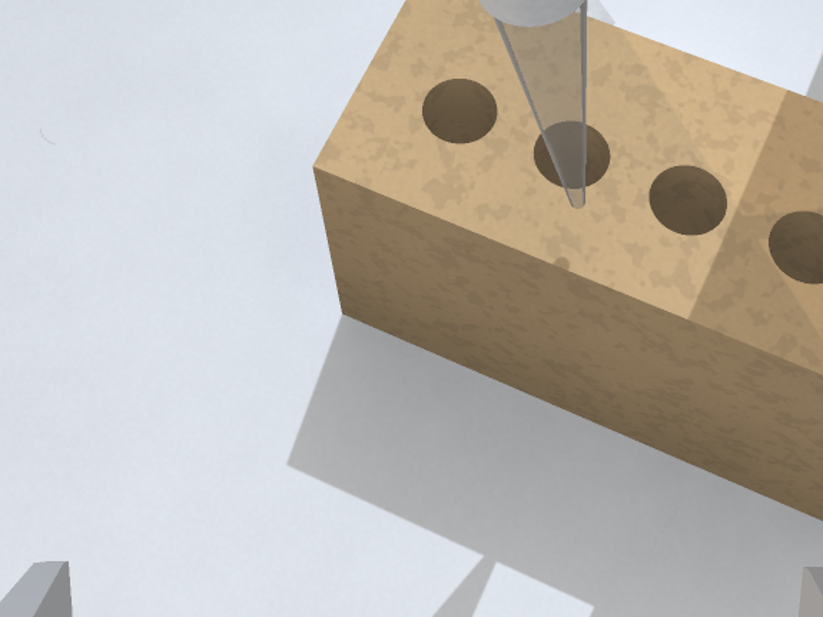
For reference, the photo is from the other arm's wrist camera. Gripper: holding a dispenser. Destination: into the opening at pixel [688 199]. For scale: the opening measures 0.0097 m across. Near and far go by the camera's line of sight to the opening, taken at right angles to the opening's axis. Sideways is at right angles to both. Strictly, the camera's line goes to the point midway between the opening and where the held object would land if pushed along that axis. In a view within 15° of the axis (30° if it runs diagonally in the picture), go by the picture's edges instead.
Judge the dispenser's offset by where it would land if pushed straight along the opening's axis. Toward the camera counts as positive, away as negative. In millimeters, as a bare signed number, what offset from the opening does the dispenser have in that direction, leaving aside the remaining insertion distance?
9
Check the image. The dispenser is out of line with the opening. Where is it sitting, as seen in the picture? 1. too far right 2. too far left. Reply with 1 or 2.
2
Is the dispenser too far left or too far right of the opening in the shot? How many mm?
Left, 12 mm
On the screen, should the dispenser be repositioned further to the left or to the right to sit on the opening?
It should be repositioned further to the right.
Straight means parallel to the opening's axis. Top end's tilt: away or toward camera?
toward
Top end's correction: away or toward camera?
away
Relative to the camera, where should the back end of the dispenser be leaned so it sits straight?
Away from the camera
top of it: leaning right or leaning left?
left
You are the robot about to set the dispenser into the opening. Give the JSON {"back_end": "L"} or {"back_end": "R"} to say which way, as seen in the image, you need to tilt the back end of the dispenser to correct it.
{"back_end": "R"}
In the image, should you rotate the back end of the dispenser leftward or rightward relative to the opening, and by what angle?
Rightward, 10°
